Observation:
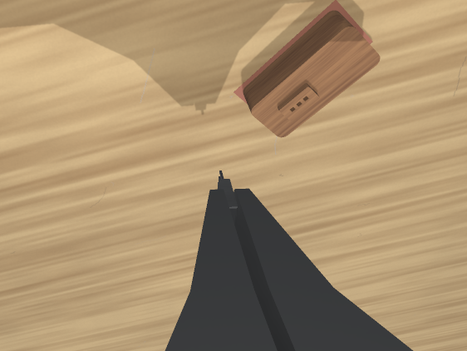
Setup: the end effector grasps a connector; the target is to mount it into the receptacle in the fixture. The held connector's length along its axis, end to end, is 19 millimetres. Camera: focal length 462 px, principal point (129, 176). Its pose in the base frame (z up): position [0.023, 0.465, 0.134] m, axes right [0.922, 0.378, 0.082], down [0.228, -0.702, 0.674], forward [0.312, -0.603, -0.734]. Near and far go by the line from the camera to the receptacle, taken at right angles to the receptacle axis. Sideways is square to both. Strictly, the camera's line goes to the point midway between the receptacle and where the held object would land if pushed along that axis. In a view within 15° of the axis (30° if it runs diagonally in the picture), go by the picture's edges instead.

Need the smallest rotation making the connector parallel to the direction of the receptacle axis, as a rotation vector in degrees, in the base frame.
[0, 0, 0]
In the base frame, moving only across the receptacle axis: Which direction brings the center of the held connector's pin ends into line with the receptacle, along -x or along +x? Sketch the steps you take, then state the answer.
Move right ≈ 31.6 mm, along [0.65, 0.76, 0.03]
Move farther from the camera ≈ -9.8 mm, along [0.75, -0.65, 0.08]
x: 31.6 × 0.65 + -9.8 × 0.75 = 13.2 mm
Final answer: +x
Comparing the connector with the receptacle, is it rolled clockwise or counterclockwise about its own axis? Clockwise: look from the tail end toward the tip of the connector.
counterclockwise
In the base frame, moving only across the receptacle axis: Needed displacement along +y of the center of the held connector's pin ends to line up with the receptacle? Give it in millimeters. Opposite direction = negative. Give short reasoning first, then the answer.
Move right ≈ 31.6 mm, along [0.65, 0.76, 0.03]
Move farther from the camera ≈ -9.8 mm, along [0.75, -0.65, 0.08]
y: 31.6 × 0.76 + -9.8 × -0.65 = 30.4 mm
Final answer: +30.4
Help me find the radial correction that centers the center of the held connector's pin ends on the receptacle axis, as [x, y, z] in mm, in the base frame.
[13.3, 30.3, 0.3]
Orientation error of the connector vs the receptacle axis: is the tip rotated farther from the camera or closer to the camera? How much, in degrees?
0°
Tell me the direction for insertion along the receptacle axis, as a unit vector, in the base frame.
[0.08, -0.03, -1.00]
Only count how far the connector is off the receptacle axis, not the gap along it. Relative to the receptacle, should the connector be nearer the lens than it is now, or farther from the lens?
Nearer
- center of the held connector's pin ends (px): (219, 177)
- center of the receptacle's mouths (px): (299, 104)
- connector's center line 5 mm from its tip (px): (222, 187)
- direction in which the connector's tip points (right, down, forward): [-0.02, -0.64, 0.77]
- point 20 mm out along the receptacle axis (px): (320, 140)
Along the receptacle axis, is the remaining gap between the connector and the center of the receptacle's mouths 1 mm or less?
no
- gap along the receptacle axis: 7.9 mm
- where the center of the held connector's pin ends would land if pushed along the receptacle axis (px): (215, 162)
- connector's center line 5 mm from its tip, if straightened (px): (222, 187)
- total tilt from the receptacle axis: 0°
